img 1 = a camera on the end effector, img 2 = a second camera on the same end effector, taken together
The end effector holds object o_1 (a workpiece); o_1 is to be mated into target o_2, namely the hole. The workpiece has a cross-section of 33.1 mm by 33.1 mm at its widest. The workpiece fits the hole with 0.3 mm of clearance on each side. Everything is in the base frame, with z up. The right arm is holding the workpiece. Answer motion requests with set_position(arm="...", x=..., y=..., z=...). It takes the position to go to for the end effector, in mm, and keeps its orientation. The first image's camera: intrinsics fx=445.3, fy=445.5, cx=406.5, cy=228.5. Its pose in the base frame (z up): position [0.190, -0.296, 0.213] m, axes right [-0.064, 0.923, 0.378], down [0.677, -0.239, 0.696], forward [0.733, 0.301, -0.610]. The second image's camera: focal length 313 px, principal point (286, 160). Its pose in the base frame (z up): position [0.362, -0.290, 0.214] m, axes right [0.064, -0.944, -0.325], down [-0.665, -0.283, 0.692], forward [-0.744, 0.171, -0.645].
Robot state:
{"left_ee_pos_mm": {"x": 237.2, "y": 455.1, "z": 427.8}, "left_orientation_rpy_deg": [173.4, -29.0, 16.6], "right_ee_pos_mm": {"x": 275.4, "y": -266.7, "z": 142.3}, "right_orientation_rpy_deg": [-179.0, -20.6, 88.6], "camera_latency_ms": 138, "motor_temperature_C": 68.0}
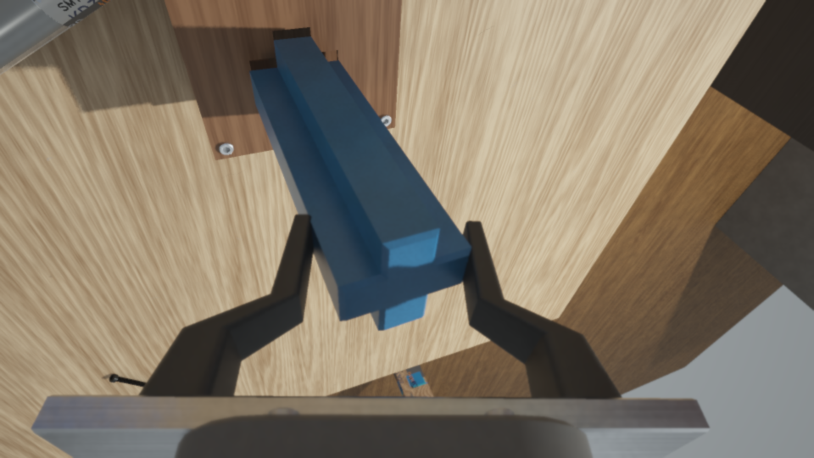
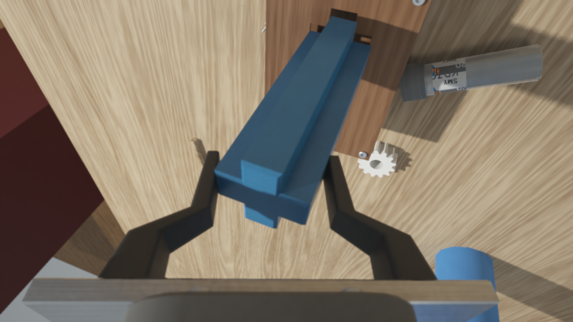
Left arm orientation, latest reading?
[173.4, -29.0, 16.6]
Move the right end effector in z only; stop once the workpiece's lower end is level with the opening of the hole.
set_position(arm="right", x=275.4, y=-266.7, z=135.5)
